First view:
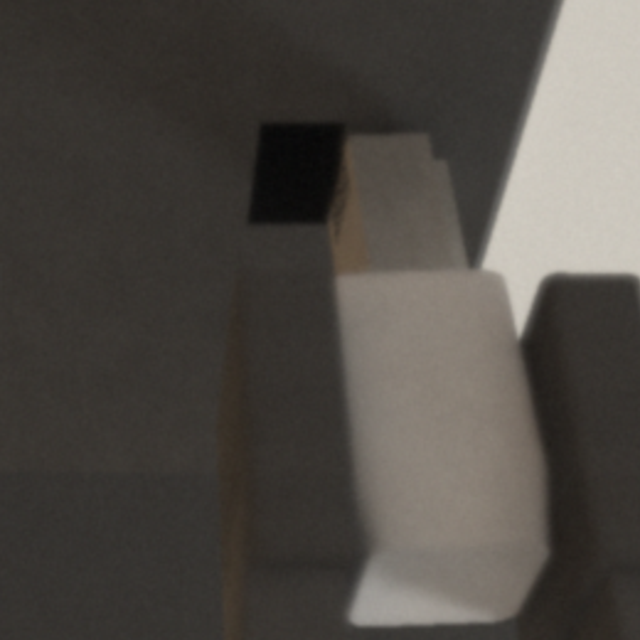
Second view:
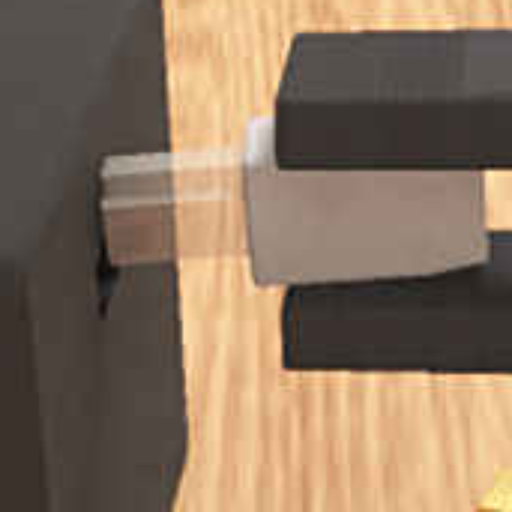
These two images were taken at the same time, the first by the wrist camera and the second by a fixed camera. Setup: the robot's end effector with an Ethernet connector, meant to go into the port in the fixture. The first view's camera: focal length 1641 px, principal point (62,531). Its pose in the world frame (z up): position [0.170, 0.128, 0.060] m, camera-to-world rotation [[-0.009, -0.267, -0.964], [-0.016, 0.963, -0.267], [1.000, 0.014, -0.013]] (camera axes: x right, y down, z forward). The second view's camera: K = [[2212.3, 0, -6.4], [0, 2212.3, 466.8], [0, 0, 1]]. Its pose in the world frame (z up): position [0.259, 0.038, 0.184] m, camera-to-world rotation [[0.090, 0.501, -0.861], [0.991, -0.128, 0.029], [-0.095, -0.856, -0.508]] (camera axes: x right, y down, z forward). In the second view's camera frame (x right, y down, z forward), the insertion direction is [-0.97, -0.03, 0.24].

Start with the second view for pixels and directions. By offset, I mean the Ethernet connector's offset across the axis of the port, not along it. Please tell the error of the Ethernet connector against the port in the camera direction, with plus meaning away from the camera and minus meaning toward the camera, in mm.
-3 mm

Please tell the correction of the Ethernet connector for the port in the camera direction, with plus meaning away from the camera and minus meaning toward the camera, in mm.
+3 mm

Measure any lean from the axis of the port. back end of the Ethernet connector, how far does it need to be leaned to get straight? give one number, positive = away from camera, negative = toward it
-2°

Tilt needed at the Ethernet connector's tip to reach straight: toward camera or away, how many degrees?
Away, 2°

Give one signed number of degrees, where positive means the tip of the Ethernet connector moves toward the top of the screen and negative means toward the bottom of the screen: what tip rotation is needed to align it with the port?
5

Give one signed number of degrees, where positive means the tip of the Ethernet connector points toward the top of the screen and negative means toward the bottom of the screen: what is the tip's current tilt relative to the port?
-5
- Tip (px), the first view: (376,179)
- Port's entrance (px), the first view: (294,175)
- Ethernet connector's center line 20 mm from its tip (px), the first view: (409,371)
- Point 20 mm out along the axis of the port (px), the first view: (309,355)
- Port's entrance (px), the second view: (107,270)
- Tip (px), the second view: (109,214)
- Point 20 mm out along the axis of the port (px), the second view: (291,272)
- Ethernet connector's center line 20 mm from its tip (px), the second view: (296,199)
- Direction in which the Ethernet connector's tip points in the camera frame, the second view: [-0.98, 0.06, 0.20]
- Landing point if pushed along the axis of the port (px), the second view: (102,214)
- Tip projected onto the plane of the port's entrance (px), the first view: (375,173)

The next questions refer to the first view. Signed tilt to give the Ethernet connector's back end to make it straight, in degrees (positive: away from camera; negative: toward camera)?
-5°

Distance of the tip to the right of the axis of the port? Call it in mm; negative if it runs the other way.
7

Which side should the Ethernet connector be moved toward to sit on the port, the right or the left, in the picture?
left
